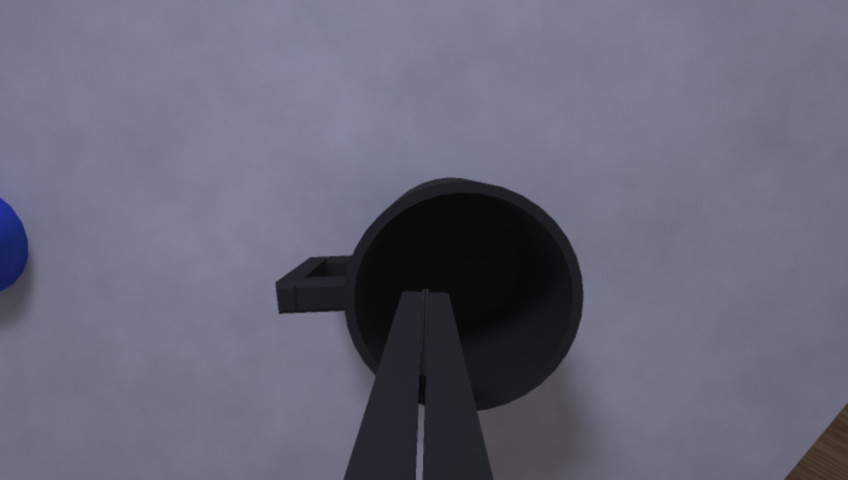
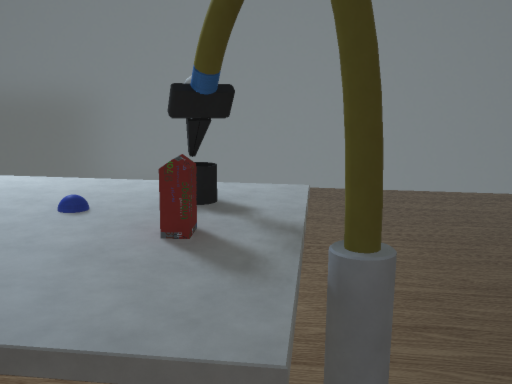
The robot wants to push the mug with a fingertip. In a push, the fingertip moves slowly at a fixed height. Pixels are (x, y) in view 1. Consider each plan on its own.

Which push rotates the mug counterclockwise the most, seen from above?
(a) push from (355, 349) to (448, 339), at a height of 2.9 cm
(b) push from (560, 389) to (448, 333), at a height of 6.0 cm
(a)
